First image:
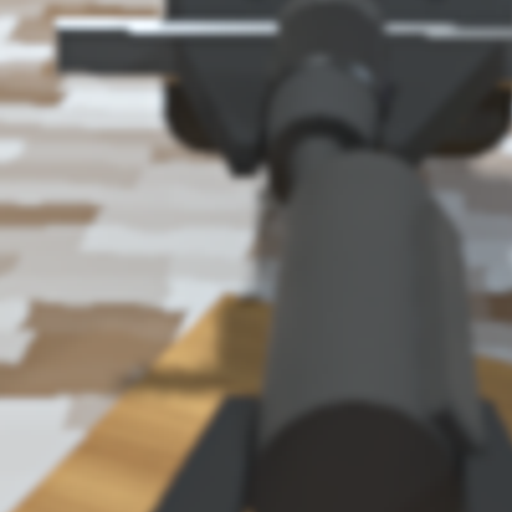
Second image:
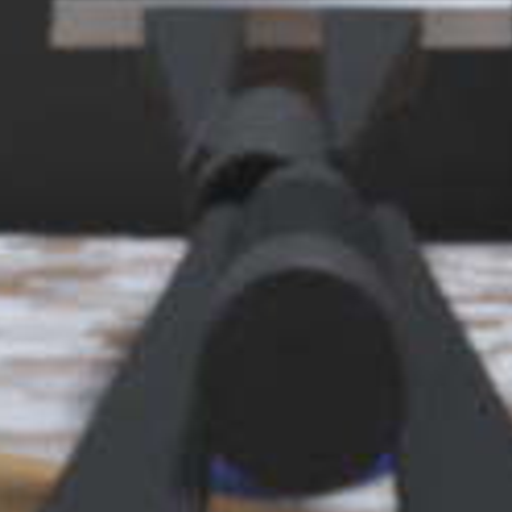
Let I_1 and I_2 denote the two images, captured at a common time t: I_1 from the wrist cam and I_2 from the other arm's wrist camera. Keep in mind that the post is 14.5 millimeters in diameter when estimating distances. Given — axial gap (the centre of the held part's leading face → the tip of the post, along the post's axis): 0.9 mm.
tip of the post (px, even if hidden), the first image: [315, 201]
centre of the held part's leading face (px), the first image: [362, 225]
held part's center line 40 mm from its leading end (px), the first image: [356, 440]
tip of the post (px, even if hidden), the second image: [304, 207]
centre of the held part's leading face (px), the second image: [259, 227]
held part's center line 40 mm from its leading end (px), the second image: [269, 158]
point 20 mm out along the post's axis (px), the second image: [305, 171]
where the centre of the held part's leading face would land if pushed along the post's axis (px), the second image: [258, 229]
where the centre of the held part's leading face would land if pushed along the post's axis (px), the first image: [362, 222]
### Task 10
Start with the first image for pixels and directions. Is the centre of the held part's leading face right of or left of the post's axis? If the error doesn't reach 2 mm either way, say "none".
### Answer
right
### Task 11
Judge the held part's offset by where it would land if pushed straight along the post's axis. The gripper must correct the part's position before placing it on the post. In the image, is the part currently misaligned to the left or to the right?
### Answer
To the right
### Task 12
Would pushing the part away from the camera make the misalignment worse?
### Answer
Yes
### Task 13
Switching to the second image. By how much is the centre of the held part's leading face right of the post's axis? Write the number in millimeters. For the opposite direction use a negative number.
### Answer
-5.4
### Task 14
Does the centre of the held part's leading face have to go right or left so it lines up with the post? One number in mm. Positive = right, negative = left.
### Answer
5.4
